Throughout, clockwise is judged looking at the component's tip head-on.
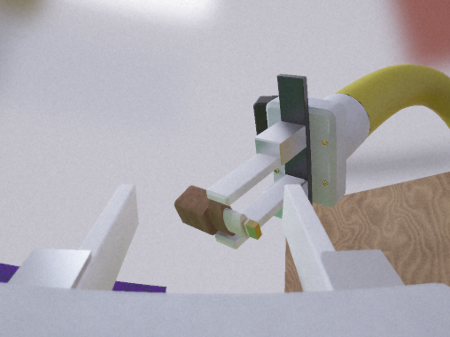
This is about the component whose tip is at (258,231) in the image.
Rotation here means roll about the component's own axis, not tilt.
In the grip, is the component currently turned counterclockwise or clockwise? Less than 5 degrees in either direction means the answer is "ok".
Counterclockwise
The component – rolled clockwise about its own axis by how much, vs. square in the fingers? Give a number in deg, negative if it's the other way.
-13
